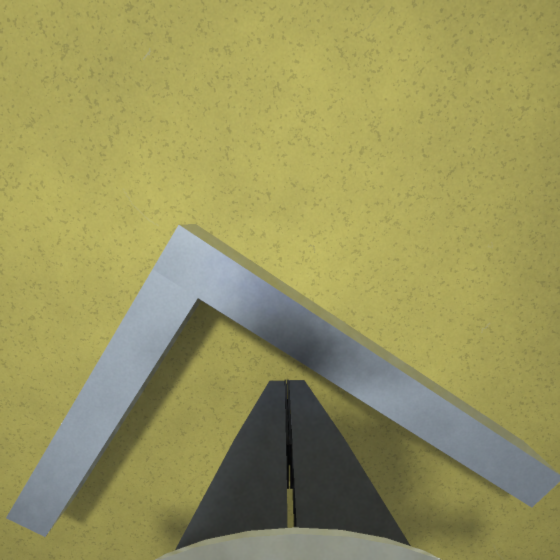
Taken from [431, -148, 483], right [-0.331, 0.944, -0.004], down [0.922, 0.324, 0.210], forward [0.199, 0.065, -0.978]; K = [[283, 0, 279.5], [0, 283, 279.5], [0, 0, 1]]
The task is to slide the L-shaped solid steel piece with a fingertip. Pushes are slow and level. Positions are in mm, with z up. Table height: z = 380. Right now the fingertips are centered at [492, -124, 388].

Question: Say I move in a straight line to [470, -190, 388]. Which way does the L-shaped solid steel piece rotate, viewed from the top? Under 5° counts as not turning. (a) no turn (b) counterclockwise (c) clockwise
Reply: a

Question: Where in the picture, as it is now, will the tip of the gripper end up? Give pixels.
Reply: [128, 286]

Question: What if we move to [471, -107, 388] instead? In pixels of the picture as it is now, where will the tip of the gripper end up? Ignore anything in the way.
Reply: [348, 362]

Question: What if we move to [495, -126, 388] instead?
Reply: [279, 402]

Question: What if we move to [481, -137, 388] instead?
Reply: [263, 361]
